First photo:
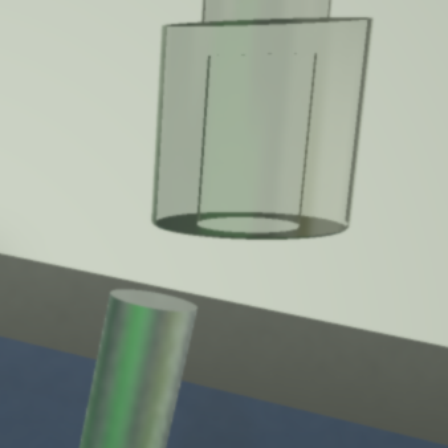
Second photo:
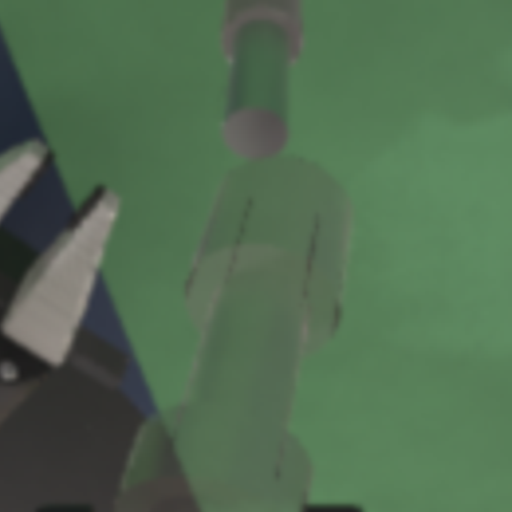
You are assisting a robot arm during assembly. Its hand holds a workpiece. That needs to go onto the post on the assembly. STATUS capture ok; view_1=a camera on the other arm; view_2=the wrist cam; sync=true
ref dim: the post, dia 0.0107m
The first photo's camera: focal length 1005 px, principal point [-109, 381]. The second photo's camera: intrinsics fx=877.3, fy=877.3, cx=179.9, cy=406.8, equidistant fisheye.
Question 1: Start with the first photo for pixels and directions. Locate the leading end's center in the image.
[247, 224]
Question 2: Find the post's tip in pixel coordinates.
[153, 300]
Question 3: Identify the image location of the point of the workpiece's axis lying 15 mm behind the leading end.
[258, 92]
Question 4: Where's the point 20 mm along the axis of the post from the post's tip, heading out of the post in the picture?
[188, 135]
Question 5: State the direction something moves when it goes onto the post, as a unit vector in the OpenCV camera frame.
[-0.13, 0.95, 0.30]
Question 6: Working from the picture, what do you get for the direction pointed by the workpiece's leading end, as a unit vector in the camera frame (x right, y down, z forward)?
[0.02, 0.95, 0.30]
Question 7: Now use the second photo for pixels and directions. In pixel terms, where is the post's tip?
[255, 134]
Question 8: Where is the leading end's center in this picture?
[283, 212]
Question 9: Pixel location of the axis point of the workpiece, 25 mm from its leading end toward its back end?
[258, 318]
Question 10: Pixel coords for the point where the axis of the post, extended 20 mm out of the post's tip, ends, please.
[250, 215]
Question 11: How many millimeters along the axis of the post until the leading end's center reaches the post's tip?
11 mm
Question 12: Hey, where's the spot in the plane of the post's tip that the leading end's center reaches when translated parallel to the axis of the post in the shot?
[284, 169]
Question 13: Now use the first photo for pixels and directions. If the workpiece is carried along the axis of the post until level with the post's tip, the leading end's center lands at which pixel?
[226, 313]
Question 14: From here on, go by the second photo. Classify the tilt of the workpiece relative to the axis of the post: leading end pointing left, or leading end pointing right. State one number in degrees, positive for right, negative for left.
7
